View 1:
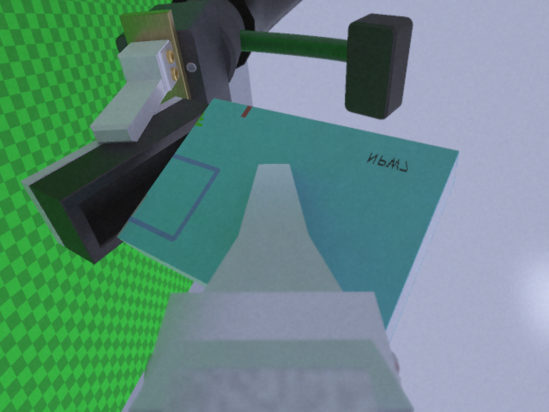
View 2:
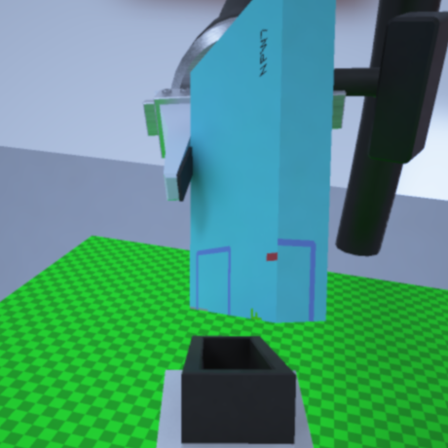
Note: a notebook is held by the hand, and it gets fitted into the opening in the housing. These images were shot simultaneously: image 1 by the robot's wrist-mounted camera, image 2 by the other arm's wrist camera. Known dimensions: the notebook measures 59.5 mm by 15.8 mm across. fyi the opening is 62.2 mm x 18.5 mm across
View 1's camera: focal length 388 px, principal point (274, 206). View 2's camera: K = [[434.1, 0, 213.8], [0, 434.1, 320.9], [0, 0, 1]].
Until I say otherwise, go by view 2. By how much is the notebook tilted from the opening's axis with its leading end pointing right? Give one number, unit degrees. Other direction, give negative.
0

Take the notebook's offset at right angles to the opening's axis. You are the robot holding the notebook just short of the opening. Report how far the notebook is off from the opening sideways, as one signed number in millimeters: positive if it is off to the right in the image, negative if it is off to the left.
+4.9 mm

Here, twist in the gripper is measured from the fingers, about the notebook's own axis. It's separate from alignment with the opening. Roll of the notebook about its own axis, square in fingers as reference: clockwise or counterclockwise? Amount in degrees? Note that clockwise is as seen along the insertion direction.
counterclockwise, 31 degrees

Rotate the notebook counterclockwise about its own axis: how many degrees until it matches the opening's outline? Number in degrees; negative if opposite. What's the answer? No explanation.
-24

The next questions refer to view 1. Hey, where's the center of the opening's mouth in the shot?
(160, 177)

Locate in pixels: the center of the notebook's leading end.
(179, 175)

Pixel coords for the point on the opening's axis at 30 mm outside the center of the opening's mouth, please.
(220, 200)

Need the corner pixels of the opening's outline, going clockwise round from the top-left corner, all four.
(80, 205), (209, 120), (217, 158), (101, 246)

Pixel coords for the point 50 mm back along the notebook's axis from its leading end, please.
(300, 218)

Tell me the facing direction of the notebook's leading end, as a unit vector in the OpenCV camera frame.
[-0.83, -0.29, 0.47]

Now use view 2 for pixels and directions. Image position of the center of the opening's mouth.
(230, 349)

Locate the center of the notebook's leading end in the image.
(246, 313)

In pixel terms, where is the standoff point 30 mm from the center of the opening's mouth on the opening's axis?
(232, 256)

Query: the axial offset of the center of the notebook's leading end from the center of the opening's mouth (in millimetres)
11.9 mm

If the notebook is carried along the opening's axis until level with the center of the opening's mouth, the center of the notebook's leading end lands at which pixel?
(245, 349)

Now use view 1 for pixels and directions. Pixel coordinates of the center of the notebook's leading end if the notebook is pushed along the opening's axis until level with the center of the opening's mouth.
(157, 167)
